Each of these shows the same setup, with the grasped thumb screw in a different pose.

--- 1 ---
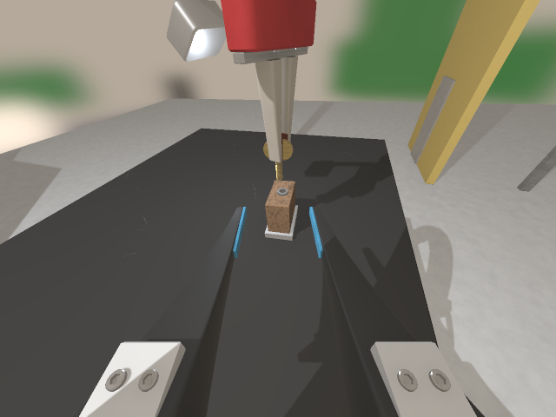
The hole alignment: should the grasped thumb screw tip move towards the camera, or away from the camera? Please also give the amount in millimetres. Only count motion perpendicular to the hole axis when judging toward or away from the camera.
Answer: towards, 1.9 mm
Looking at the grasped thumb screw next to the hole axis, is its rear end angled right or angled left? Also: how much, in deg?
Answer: 0°
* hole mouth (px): (282, 190)
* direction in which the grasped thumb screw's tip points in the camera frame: [0.05, 0.75, 0.65]
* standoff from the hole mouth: 17.4 mm

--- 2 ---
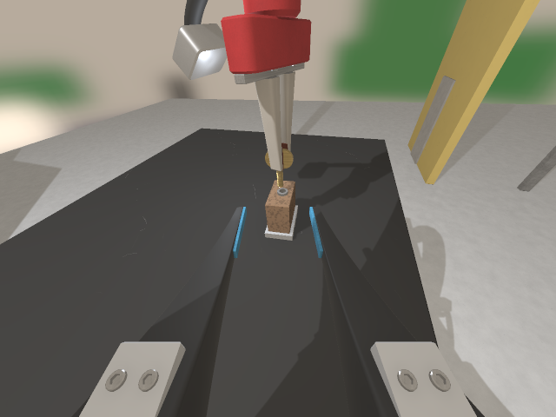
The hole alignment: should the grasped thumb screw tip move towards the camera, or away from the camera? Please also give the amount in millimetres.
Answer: towards, 3.7 mm
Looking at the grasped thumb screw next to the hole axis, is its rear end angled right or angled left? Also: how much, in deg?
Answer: 0°
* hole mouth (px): (282, 190)
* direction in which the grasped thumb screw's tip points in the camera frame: [0.05, 0.76, 0.65]
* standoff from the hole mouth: 5.6 mm

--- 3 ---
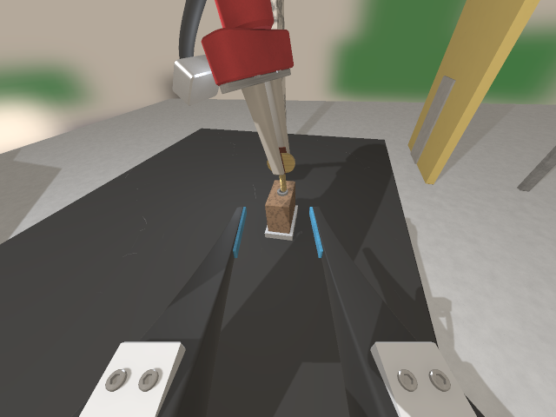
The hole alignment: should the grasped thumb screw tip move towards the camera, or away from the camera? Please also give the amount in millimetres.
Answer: towards, 0.2 mm
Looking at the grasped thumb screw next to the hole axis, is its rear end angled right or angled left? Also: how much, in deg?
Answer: left, 3°
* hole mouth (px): (282, 190)
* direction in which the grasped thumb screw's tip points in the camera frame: [0.11, 0.77, 0.62]
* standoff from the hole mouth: 1.3 mm

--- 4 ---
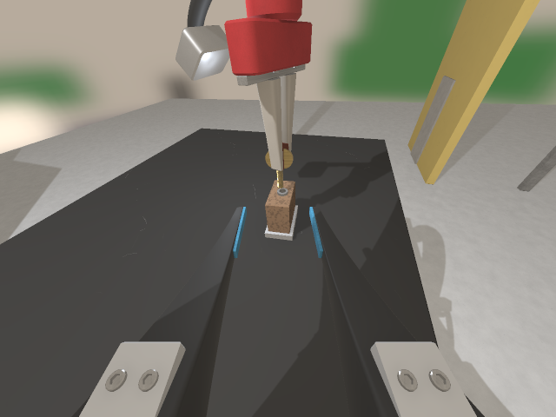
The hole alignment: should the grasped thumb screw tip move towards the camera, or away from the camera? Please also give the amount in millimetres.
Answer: towards, 2.0 mm
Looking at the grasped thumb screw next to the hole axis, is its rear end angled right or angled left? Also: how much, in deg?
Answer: 0°
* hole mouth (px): (282, 190)
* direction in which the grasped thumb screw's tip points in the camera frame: [0.05, 0.84, 0.54]
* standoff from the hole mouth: 4.4 mm

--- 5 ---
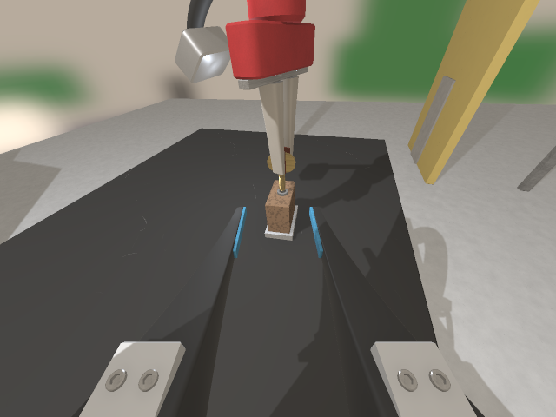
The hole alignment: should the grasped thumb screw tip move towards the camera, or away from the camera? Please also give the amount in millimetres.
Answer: 0.0 mm
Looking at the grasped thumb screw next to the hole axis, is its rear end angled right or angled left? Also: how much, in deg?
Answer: 0°
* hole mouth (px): (282, 190)
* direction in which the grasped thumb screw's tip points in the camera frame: [0.05, 0.75, 0.65]
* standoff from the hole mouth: 2.7 mm

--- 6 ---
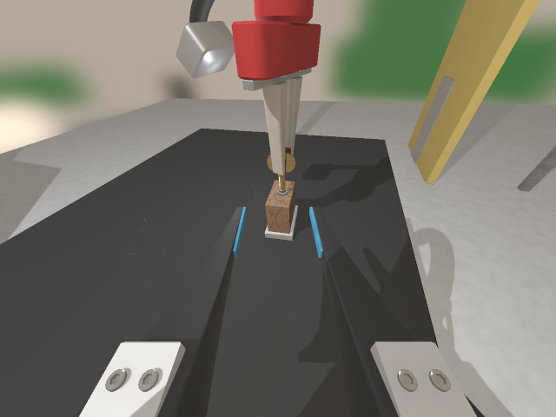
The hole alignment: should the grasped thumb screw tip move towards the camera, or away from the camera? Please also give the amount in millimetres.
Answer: away, 0.1 mm
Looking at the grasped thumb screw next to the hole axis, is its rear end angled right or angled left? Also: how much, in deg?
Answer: 0°
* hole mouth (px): (282, 190)
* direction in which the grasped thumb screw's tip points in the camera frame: [0.05, 0.75, 0.66]
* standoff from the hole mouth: 2.7 mm

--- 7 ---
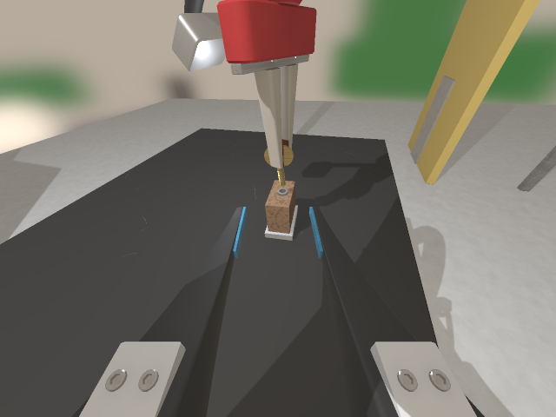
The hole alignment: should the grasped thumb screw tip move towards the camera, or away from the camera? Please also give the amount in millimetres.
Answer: away, 3.3 mm
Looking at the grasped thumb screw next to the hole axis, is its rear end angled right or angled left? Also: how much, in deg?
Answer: left, 5°
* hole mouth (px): (282, 190)
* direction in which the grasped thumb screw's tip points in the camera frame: [0.13, 0.78, 0.61]
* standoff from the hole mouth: 11.8 mm
